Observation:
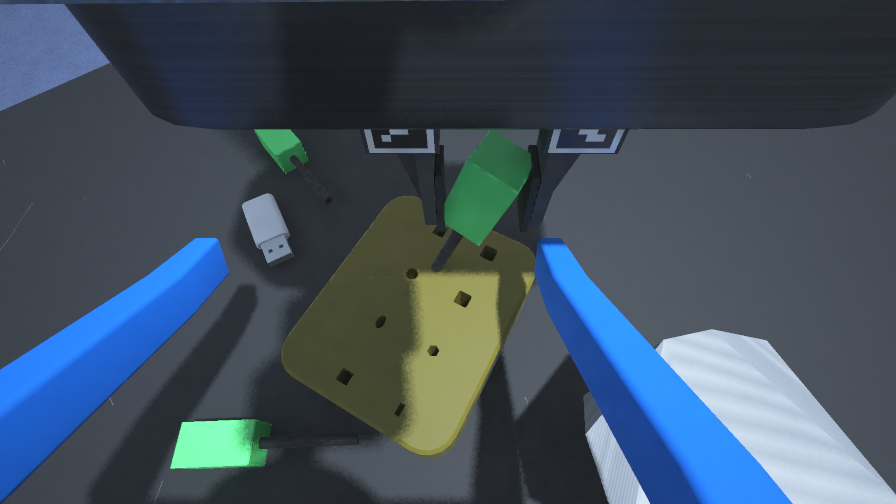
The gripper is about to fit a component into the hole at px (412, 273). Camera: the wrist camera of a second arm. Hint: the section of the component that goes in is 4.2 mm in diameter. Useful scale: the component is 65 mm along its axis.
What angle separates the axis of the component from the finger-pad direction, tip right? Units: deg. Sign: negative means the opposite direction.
-18
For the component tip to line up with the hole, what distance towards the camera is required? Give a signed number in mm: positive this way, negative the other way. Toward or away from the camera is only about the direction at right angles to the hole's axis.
0
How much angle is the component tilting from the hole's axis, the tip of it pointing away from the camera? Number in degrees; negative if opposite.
3
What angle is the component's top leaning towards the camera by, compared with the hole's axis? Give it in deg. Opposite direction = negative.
3
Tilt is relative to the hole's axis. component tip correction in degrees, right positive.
17
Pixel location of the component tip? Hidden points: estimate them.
[436, 267]
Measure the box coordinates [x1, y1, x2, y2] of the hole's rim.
[406, 268, 417, 279]
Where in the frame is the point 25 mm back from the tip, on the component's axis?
[456, 235]
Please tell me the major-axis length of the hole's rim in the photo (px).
12
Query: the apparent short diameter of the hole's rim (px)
11
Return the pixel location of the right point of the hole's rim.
[417, 272]
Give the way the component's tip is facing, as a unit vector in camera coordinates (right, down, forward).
[-0.29, 0.46, 0.84]
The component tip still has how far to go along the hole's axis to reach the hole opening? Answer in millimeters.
1 mm
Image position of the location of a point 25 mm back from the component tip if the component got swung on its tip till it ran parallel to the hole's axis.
[433, 233]
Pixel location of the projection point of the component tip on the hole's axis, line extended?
[411, 272]
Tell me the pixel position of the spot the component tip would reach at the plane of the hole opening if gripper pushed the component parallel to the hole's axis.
[436, 268]
